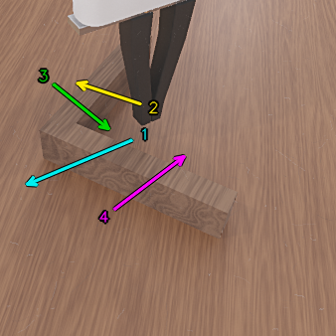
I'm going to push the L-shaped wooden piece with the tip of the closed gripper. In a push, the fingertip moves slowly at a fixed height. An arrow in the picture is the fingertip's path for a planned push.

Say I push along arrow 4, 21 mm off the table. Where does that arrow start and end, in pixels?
From [114, 208] to [183, 156]

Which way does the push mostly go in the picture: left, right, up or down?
right

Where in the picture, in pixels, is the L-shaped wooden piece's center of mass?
[119, 129]

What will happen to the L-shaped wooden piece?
It slides, and turns counterclockwise by about 30° (seen from above).
